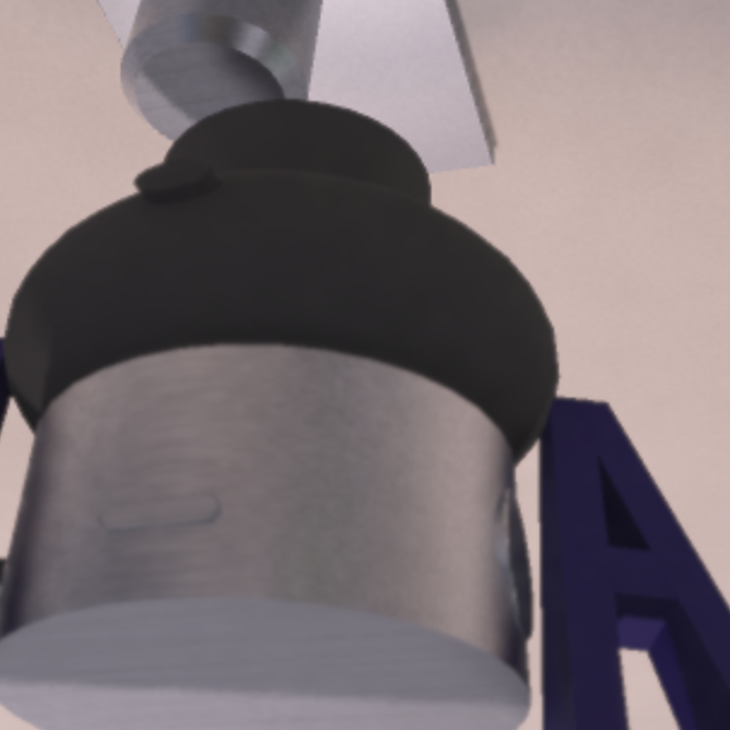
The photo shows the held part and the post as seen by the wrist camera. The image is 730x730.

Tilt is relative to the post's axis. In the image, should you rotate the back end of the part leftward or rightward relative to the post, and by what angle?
Leftward, 3°

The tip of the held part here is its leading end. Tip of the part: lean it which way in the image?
Right

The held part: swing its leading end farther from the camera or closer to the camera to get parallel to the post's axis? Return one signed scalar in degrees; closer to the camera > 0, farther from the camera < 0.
-2

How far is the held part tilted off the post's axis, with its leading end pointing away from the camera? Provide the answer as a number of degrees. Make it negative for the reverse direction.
-2

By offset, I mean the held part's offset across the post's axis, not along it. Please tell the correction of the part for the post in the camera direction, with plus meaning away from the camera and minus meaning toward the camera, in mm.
+2.0 mm

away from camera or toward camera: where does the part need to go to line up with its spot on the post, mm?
away from camera, 2.0 mm
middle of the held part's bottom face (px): [295, 191]
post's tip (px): [210, 100]
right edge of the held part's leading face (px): [427, 210]
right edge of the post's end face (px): [285, 115]
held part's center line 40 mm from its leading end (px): [263, 618]
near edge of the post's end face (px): [219, 44]
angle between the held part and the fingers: 5°
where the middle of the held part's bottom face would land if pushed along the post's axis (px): [308, 105]
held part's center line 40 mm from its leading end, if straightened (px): [232, 606]
